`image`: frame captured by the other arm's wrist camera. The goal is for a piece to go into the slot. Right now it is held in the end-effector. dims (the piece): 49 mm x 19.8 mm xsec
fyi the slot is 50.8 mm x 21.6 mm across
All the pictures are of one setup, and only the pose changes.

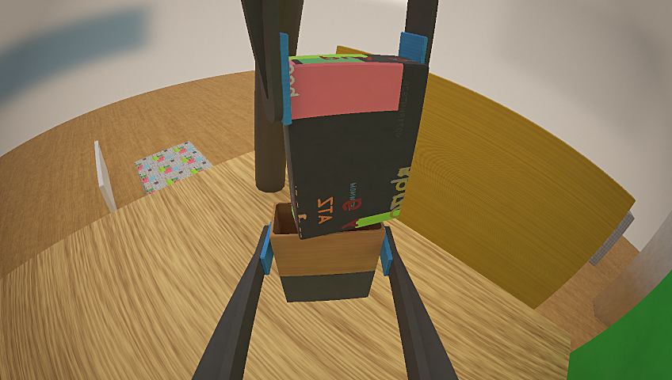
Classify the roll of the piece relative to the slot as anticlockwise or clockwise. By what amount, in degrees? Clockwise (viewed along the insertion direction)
12 deg anticlockwise
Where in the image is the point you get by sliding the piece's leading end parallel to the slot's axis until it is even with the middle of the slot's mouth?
(345, 215)

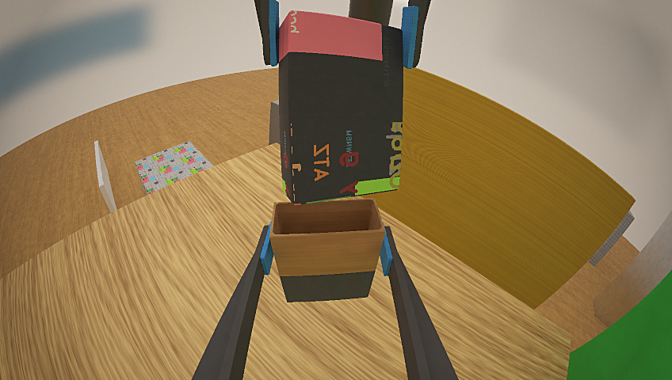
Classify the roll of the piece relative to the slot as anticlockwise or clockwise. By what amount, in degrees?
18 deg anticlockwise
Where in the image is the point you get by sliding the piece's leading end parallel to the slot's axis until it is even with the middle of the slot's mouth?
(340, 217)

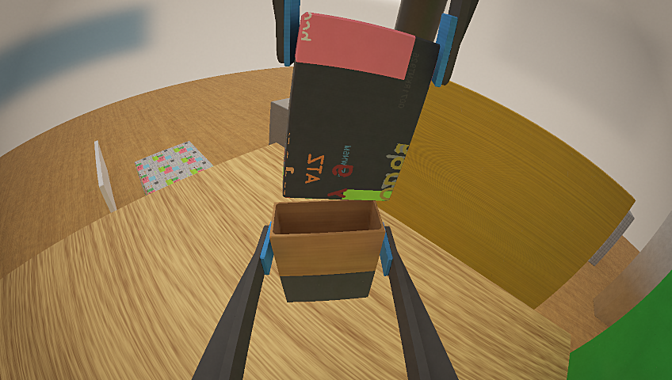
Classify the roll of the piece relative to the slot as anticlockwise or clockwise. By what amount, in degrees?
4 deg anticlockwise
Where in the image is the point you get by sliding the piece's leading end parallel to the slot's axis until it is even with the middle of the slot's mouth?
(334, 207)
